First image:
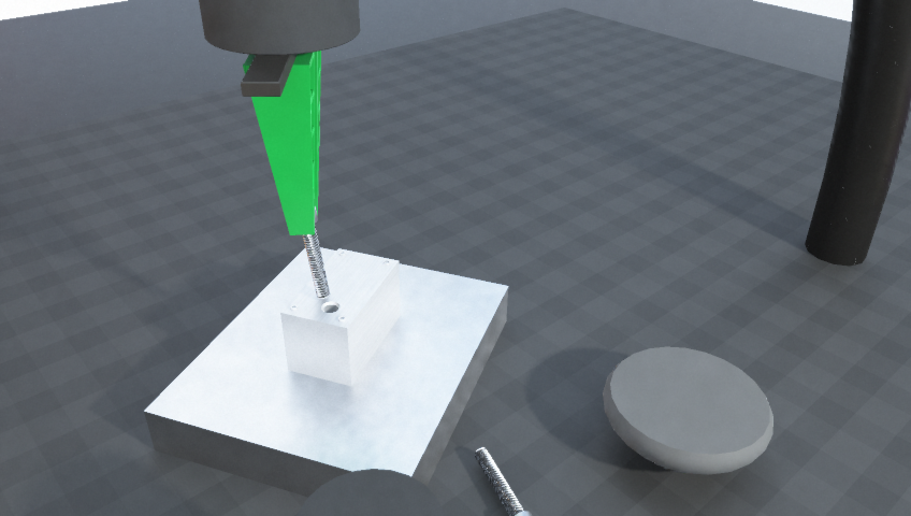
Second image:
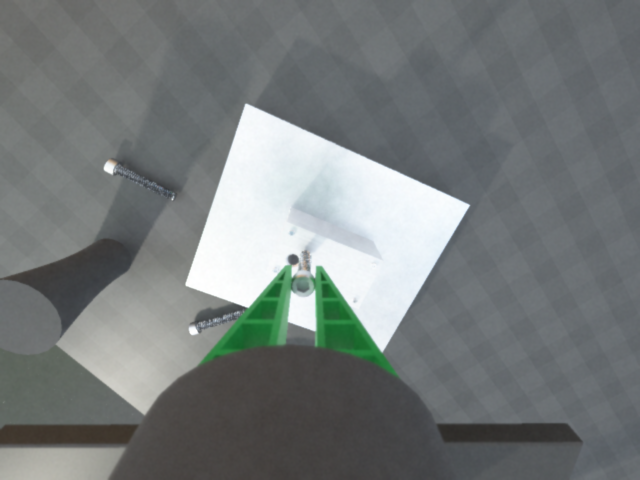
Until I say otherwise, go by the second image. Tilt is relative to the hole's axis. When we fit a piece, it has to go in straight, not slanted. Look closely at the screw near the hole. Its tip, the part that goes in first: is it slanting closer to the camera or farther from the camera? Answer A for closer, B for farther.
B
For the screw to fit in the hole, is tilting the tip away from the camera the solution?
No
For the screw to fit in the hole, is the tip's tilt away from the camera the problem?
Yes
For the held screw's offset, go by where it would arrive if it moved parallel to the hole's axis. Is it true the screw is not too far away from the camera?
Yes
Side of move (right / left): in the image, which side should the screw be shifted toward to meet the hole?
Left
